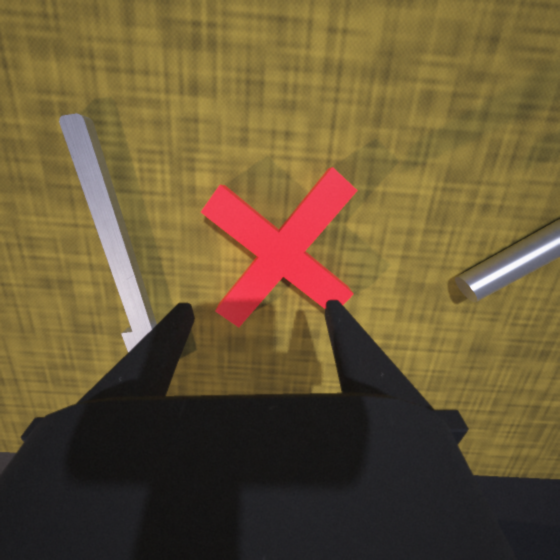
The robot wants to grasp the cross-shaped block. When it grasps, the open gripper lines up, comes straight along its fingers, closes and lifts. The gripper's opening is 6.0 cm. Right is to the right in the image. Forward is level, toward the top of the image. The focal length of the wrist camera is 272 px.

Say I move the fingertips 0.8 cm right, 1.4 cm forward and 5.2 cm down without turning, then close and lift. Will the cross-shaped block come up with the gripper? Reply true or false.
true

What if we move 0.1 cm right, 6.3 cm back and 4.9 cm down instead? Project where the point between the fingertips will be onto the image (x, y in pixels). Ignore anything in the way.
(268, 361)

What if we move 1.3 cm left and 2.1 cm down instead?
(236, 292)
